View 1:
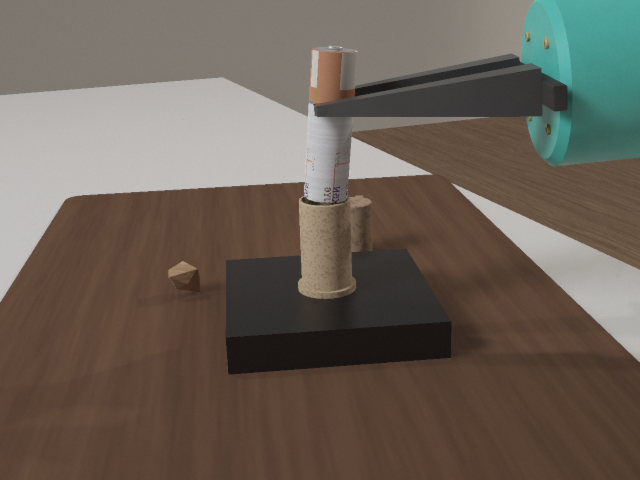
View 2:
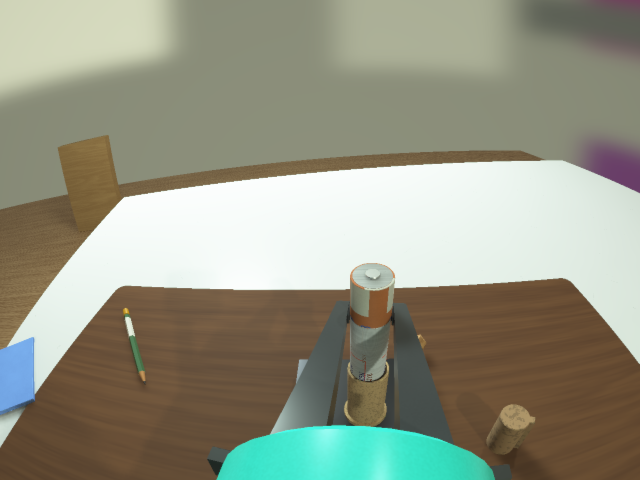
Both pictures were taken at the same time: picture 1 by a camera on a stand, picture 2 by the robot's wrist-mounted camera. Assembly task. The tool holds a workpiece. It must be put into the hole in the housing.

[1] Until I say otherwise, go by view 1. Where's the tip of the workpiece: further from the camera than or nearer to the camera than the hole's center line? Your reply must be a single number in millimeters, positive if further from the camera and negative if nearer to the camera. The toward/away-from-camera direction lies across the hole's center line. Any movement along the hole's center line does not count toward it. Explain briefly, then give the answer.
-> View 1: tip at [325, 197], hole at [324, 199]
View 2: tip at [367, 367], hole at [368, 367]
Let g be the gap along the axis, d the offset away from view 1's camera, and s the offset to the right in view 1
s ≈ 0.5 mm
In view 1 it looks 0.8 mm out along the axis: 0.96 g + 0.27 d = 0.8
In view 2 it looks -0.6 mm across the axis (right is positive): 1.0 d = -0.6
Solving: g = 1.0 mm, d = -0.6 mm
=> -0.6

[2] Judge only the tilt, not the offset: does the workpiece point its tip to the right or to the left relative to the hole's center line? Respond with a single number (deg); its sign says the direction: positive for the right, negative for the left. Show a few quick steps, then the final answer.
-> Tip at [325, 197]
50 mm back along its center line: [332, 93]
If it were straight, that would be at [322, 93]
The difference has a component of 9.7 px to the right
At about 2.16 px/mm, that's 9.7 / 2.16 = 4.5 mm
Its top leans asin(4.5 / 50) = 5° that way, so its tip points to the left
=> -5
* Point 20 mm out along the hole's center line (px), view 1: [323, 158]
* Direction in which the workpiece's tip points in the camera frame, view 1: [-0.06, 0.95, 0.31]
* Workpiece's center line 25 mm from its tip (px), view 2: [369, 340]
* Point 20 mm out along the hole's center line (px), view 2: [369, 344]
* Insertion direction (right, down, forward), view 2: [0.03, 0.90, 0.44]
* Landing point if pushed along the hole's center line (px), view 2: [367, 368]
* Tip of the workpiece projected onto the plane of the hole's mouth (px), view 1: [325, 199]
